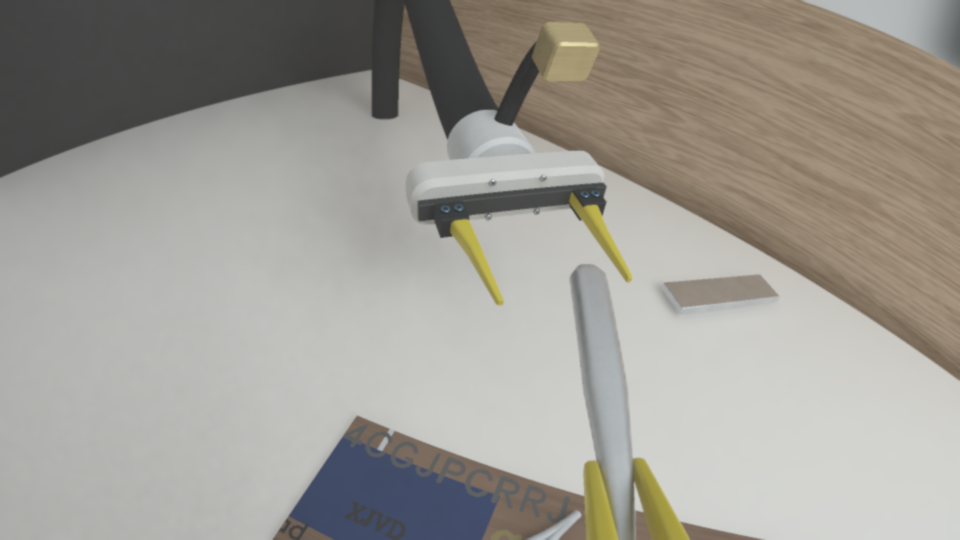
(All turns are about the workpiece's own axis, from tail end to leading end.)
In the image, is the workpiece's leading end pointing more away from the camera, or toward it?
away
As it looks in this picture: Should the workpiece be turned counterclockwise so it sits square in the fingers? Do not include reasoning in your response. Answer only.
yes
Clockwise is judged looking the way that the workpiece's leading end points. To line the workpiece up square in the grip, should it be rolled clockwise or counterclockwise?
counterclockwise
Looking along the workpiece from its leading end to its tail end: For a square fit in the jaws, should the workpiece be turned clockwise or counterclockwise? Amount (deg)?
6° clockwise
